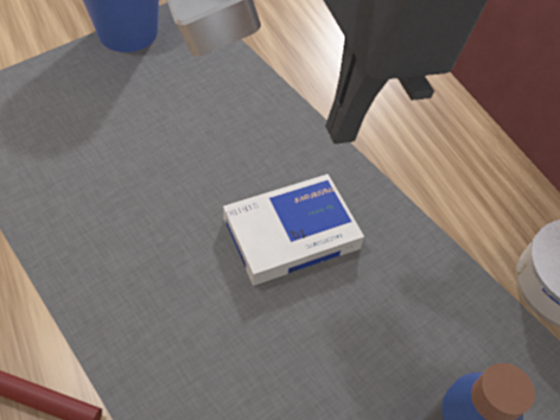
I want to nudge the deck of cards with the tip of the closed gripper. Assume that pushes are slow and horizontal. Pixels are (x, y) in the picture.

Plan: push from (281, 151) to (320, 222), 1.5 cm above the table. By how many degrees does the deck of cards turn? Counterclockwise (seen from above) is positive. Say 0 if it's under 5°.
-36
